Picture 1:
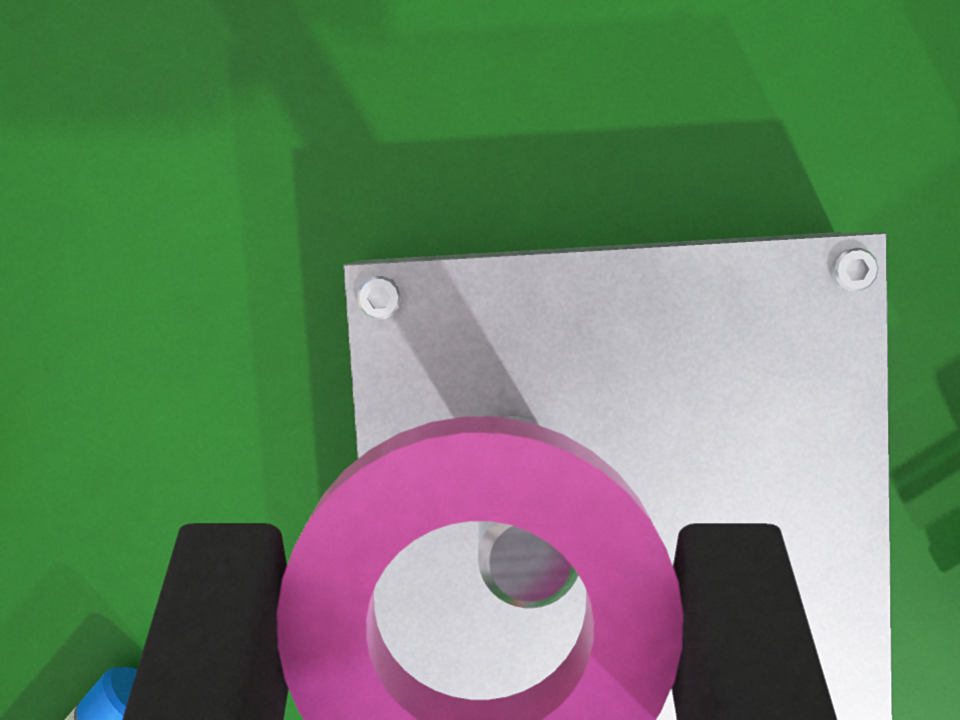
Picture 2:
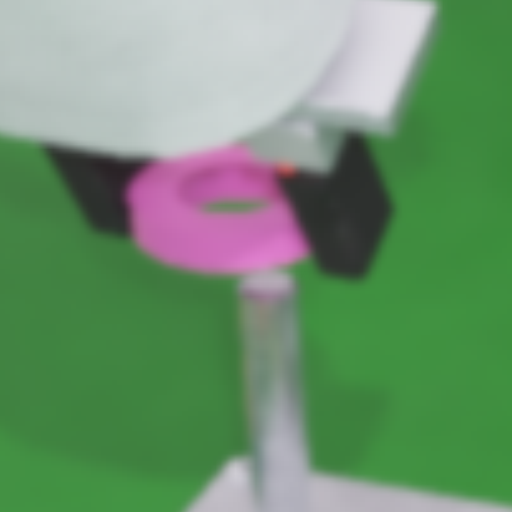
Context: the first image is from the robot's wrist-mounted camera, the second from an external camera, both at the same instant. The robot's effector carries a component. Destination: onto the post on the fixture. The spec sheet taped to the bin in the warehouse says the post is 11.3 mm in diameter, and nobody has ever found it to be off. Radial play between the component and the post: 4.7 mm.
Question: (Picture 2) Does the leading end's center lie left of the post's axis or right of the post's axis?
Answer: left
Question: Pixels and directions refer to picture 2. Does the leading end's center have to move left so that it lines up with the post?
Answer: no
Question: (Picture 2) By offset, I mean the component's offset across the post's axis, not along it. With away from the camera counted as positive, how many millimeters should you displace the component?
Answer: -2.2 mm
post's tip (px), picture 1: [530, 562]
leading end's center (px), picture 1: [480, 600]
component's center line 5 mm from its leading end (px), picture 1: [479, 620]
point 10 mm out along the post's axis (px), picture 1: [535, 593]
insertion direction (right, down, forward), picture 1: [0.00, -0.12, 0.99]
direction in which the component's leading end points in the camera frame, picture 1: [0.00, -0.16, 0.99]
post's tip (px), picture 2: [268, 281]
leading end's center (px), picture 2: [236, 224]
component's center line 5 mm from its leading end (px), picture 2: [234, 199]
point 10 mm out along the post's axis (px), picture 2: [264, 231]
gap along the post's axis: 10.5 mm
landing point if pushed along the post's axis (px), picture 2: [240, 277]
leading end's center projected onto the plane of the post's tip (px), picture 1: [480, 566]
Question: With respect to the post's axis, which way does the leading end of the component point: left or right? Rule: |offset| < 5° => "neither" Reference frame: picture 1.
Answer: neither
